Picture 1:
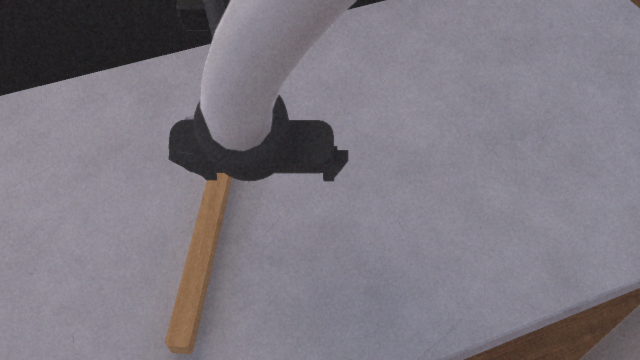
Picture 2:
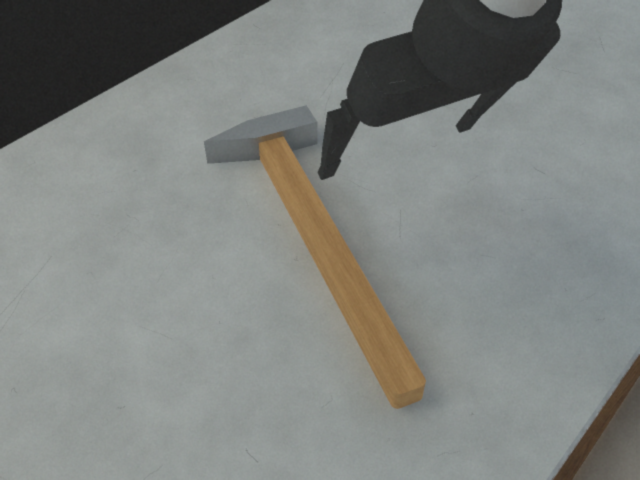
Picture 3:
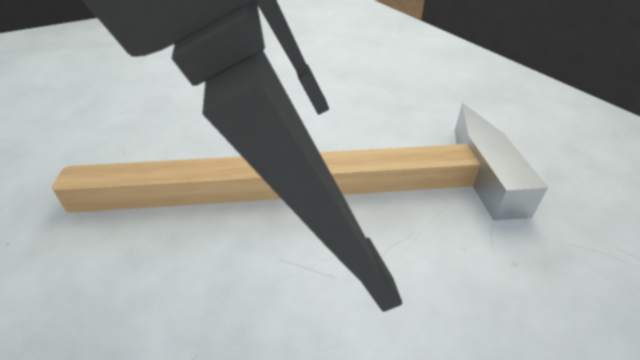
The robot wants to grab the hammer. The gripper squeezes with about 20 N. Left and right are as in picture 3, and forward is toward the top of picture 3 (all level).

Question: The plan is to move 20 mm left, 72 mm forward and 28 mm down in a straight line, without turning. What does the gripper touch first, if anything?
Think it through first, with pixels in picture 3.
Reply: Path of the gripper's tip: [346, 177] to [304, 134]
Height above the table: 61 mm to 33 mm
Nothing is in the way.
Answer: Nothing
